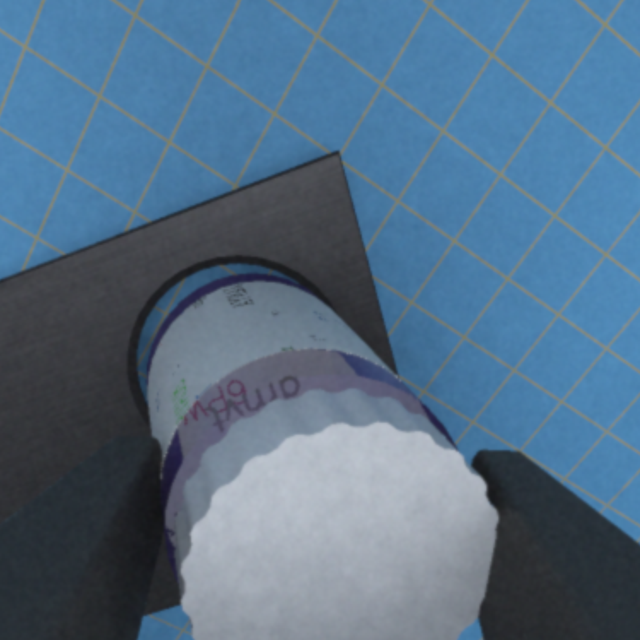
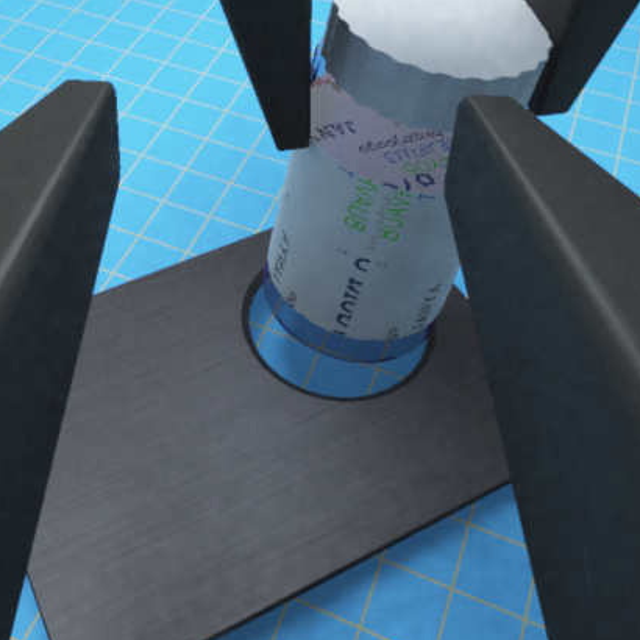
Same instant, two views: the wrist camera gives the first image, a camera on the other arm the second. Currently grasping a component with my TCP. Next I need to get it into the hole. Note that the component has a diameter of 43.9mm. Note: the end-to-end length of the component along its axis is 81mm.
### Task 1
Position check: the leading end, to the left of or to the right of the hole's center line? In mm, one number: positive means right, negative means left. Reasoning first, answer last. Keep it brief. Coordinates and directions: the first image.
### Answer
Leading end at (249, 377), hole at (239, 371)
Gap along the axis ≈ 6.7 mm
Pushed straight in, it lands at (248, 366)
Its miss has a component of 9.2 px right
Scale that way ≈ 4.5 px/mm
Offset = 9.2 / 4.5 = 2.0 mm
Final answer: 2.0
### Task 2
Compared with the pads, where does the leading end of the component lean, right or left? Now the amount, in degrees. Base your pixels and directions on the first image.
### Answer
12° left
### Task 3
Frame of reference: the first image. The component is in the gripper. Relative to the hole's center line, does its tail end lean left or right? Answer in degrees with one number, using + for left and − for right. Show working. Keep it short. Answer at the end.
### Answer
Leading end at (249, 377)
50 mm back along its center line: (295, 474)
If it were straight, that would be at (255, 485)
The difference has a component of 40.7 px right
At about 6.2 px/mm, that's 40.7 / 6.2 = 6.6 mm
Its tail end leans asin(6.6 / 50) = 8° that way, so its leading end points left
Final answer: -8
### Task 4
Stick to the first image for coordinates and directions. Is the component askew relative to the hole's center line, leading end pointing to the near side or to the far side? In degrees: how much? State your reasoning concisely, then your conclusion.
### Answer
Leading end at (249, 377)
50 mm back along its center line: (295, 474)
If it were straight, that would be at (255, 485)
The difference has a component of 8.3 px to the near side
At about 5.54 px/mm, that's 8.3 / 5.54 = 1.5 mm
Its tail end leans asin(1.5 / 50) = 2° that way, so its leading end points to the far side
Final answer: 2° to the far side
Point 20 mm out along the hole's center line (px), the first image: (240, 406)
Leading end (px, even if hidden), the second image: (347, 296)
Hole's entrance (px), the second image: (338, 316)
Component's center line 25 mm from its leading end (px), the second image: (371, 225)
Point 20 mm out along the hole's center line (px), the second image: (346, 266)
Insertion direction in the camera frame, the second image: [-0.01, 0.70, 0.72]
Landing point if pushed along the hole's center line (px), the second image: (345, 312)
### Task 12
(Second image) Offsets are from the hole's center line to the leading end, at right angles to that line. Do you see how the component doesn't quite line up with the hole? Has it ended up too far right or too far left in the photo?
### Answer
It's ended up too far right.
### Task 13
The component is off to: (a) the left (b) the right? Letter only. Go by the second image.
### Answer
b
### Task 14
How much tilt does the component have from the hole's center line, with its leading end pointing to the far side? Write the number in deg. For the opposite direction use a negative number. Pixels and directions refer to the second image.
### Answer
-4
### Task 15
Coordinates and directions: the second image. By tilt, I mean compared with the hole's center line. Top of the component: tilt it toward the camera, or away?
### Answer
Toward
